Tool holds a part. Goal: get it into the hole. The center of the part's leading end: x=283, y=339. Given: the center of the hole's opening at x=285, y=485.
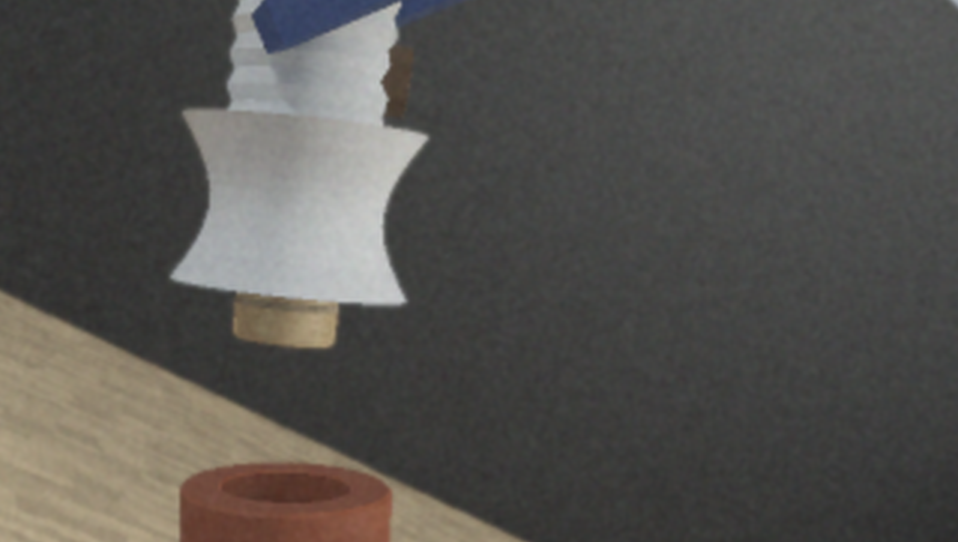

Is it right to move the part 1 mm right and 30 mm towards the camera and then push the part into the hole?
No. Swing the part's back end 5° left, pivoting on its tip. Then make that move, and push it straight in.

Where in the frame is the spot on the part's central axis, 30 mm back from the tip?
x=311, y=65

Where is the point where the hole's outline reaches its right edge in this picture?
x=350, y=486

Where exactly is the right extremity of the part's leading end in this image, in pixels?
x=331, y=344

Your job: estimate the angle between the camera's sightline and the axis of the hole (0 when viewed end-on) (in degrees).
76°

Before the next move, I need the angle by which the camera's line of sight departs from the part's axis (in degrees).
84°

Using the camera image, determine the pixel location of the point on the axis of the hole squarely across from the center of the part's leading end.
x=288, y=379

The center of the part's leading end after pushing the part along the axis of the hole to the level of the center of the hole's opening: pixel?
x=281, y=425
